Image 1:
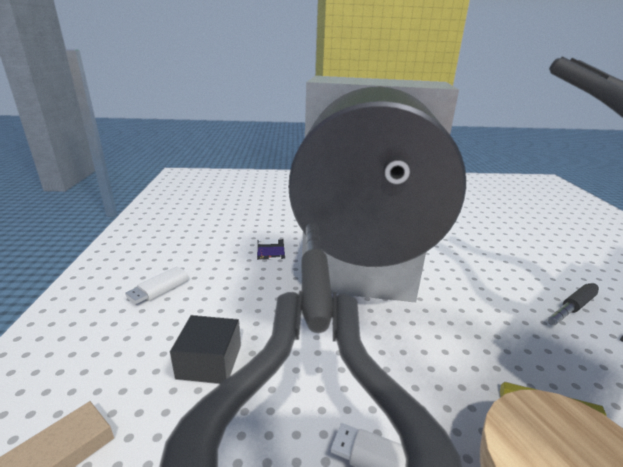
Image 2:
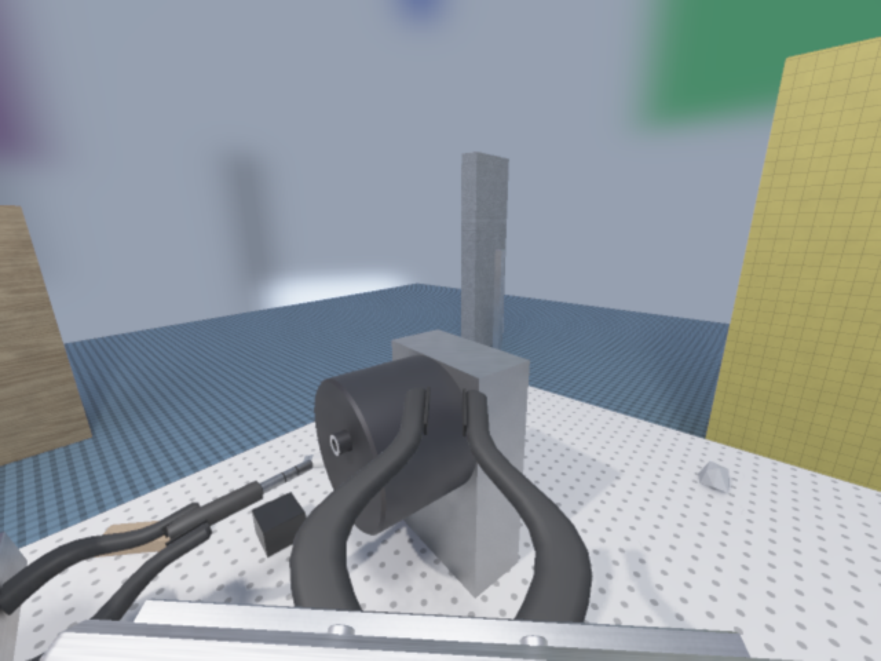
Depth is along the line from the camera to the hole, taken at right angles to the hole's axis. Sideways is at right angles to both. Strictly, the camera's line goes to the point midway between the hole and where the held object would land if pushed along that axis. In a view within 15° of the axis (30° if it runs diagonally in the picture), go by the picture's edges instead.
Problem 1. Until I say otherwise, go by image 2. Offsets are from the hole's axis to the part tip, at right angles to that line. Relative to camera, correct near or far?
Near
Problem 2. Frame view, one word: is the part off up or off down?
down
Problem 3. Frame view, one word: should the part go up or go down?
up
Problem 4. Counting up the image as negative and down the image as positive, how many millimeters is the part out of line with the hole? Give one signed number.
+4.6 mm
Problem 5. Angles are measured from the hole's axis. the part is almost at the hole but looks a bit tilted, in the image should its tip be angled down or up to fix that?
its tip should be angled down.
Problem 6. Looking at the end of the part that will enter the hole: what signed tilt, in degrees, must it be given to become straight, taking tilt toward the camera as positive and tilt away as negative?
8°
